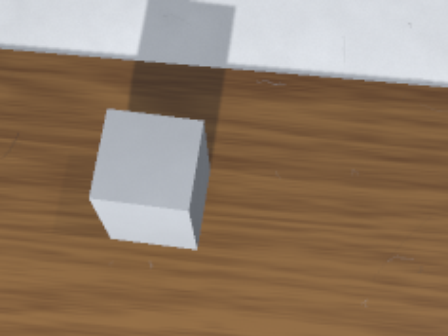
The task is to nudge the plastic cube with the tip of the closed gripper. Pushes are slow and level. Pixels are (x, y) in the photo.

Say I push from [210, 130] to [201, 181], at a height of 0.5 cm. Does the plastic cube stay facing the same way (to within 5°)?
No

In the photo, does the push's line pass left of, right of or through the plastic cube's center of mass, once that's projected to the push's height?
Right of it

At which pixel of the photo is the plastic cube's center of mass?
[154, 183]

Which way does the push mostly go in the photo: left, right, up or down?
down
